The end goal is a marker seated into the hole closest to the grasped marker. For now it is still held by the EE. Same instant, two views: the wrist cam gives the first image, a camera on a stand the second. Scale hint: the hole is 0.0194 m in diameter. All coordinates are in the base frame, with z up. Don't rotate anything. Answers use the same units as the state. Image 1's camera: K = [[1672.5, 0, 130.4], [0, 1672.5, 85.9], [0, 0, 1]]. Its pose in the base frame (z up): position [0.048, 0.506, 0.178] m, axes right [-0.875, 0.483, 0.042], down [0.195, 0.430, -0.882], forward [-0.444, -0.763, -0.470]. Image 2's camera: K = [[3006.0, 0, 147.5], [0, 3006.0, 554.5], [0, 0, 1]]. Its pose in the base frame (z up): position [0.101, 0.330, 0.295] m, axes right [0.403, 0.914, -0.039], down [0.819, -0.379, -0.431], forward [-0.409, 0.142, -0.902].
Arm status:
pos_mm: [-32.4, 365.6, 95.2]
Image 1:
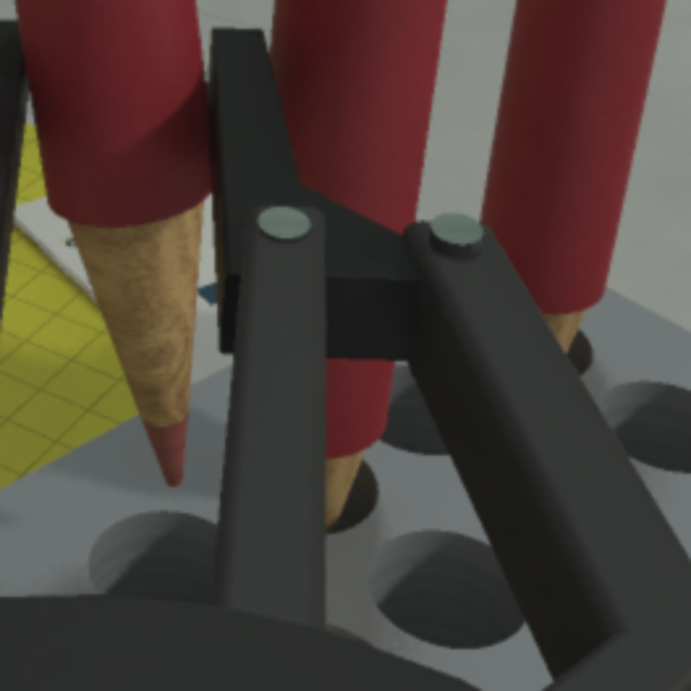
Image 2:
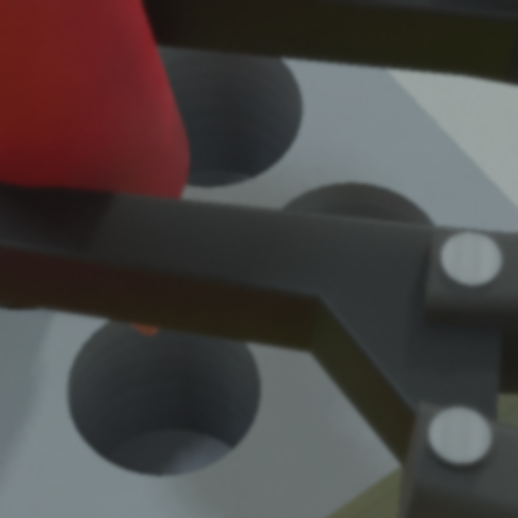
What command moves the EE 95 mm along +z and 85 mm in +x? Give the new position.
[52.6, 365.6, 190.2]
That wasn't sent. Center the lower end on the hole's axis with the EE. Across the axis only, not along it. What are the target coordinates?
[-31.9, 366.4, 95.2]
